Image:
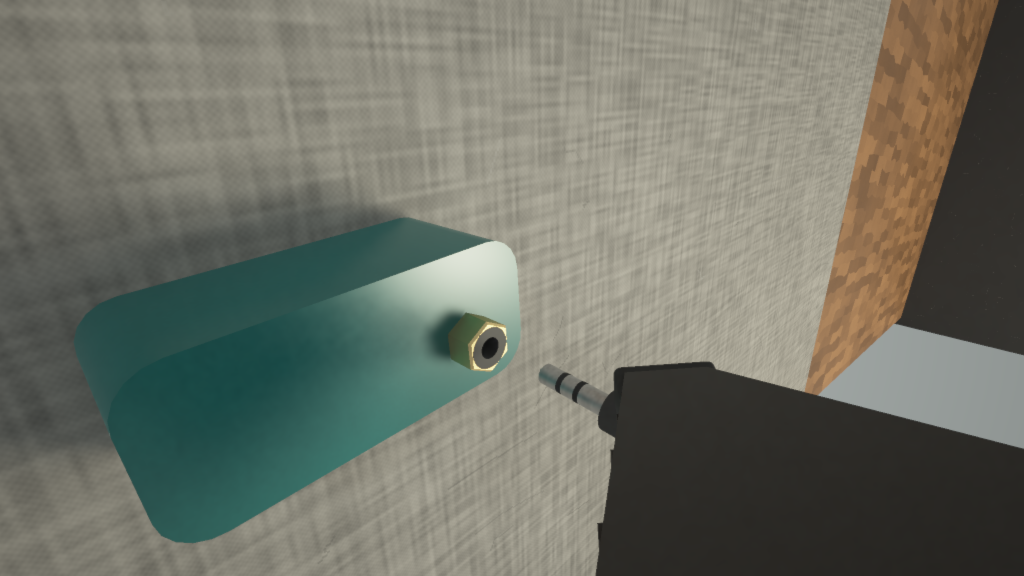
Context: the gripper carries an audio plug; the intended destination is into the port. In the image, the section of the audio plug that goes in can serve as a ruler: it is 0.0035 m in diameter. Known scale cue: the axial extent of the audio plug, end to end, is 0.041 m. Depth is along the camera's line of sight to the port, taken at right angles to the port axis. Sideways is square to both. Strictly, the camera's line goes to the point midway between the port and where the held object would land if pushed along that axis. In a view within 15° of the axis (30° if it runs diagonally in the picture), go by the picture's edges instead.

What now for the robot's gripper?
Tilt the audio plug's tail end 2° toward the top of the picture, pivoting on its tip. Move the audio plug 3.6 mm nearer to the camera. Then push it straight in.
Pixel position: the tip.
[543, 372]
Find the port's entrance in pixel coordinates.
[490, 347]
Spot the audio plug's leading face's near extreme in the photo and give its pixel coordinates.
[539, 370]
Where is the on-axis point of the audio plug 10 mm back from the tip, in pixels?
[590, 397]
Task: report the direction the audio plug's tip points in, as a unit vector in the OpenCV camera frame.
[-0.69, -0.28, 0.67]
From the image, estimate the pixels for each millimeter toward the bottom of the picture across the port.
5.8
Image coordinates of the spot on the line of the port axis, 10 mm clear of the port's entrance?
[532, 368]
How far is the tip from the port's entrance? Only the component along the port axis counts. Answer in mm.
9.8 mm
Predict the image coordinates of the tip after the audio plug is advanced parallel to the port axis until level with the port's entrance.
[502, 352]
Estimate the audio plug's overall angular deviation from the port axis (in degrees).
2
